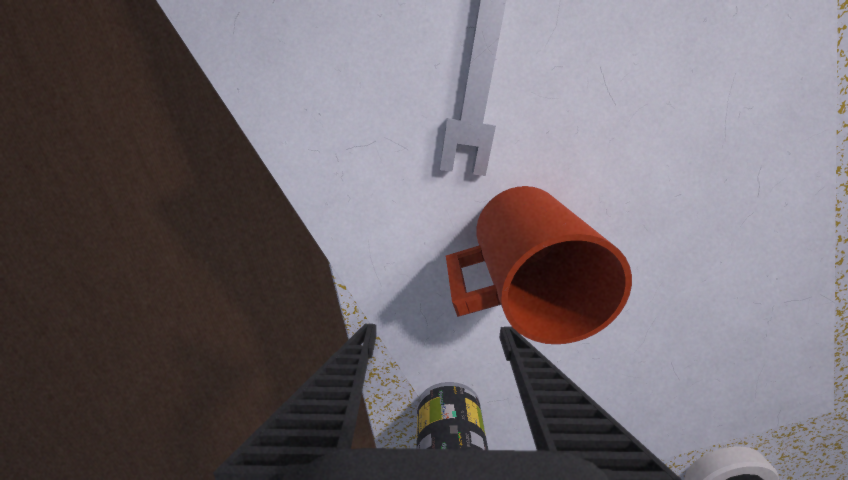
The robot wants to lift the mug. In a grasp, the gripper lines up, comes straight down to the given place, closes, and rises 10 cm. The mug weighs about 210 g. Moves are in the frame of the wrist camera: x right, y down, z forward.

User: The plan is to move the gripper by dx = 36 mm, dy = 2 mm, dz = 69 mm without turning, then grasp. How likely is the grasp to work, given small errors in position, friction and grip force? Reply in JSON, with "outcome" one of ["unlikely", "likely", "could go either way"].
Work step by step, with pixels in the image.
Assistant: Open fingertips: (442, 306) and (529, 307)
Their height above the table: 60 mm
Way in: a finger hits the mug at (550, 340).
Answer: {"outcome": "unlikely"}
